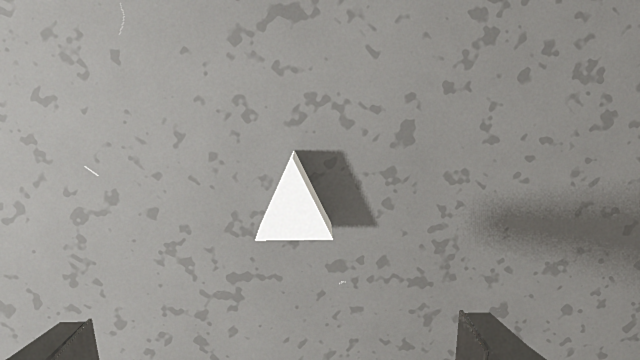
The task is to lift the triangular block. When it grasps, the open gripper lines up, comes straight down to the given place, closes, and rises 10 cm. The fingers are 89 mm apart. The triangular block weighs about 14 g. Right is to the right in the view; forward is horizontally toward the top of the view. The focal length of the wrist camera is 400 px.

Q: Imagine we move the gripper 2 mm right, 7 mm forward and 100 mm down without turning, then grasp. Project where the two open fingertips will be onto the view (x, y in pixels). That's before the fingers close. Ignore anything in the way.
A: [206, 198] and [390, 194]

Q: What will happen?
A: It's held firmly, and lifts cleanly.

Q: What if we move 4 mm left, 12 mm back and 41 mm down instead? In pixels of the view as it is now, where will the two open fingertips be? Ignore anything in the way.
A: [151, 299] and [401, 293]
